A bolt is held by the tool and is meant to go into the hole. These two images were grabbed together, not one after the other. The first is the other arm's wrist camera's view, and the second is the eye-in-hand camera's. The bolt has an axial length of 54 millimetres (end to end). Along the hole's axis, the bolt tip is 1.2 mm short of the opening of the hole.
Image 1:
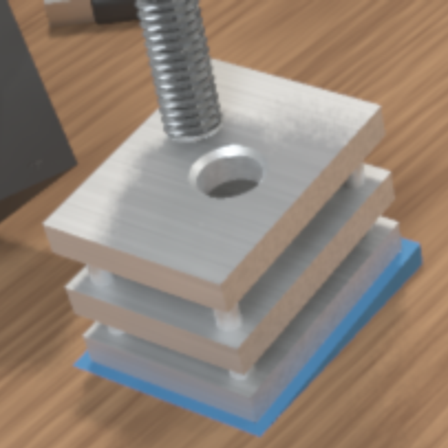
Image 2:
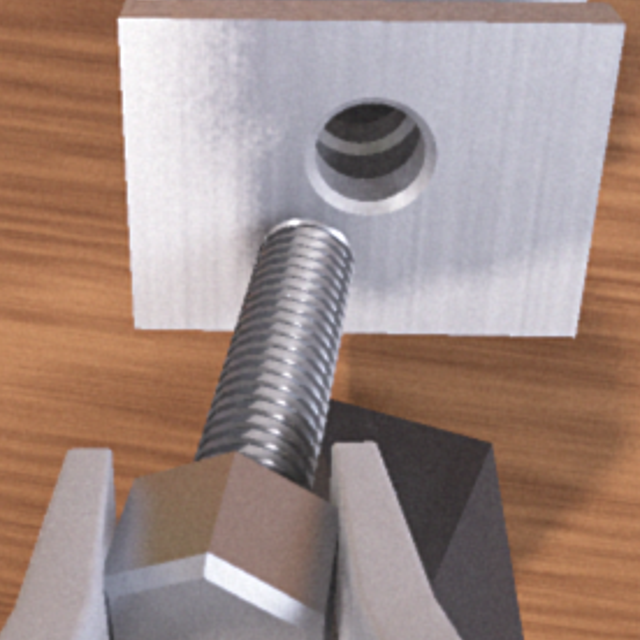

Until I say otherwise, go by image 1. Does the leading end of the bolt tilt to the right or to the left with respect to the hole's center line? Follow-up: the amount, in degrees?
2 degrees left

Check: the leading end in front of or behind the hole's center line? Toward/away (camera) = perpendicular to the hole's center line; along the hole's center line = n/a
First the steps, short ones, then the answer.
Image 1: leading end at [194, 129], hole at [228, 171]
Image 2: leading end at [307, 256], hole at [370, 157]
Let g be the gap along the axis, d the offset away from image 1's camera, and s the offset to the right in image 1
s ≈ -4.4 mm
In image 1 it looks 9.4 mm out along the axis: 0.79 g + 0.61 d = 9.4
In image 2 it looks -9.3 mm across the axis (right is positive): -0.84 d - 0.55 s = -9.3
Solving: g = 1.1 mm, d = 14.0 mm
So: behind

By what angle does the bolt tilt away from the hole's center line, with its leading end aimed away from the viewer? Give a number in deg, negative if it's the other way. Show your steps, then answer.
Leading end at [194, 129]
20 mm back along its center line: [173, 31]
If it were straight, that would be at [172, 41]
The difference has a component of 12.0 px away from the viewer
At about 3.06 px/mm, that's 12.0 / 3.06 = 3.9 mm
Its back end leans asin(3.9 / 20) = 11° that way, so its leading end points toward the viewer
So: -11
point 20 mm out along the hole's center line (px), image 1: [207, 84]
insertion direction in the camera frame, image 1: [0.12, 0.61, 0.78]
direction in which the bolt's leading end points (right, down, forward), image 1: [0.12, 0.75, 0.65]
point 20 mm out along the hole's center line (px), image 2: [384, 246]
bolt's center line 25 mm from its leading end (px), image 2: [270, 402]
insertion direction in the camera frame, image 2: [0.03, -0.45, 0.89]
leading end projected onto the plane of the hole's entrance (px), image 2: [307, 250]
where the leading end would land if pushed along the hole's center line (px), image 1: [195, 134]

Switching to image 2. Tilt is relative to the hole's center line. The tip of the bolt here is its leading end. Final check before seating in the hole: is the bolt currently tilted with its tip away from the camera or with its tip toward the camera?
It is tilted with its tip 5° toward the camera.

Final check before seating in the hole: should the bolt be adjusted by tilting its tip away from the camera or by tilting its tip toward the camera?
It should be adjusted by tilting its tip 5° away from the camera.
